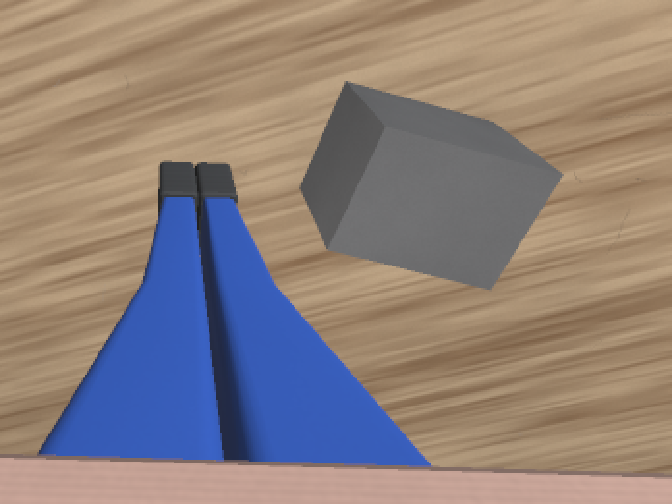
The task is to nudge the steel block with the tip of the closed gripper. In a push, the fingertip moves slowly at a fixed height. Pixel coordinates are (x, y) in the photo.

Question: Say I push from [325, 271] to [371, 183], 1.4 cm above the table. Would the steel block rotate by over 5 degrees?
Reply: Yes
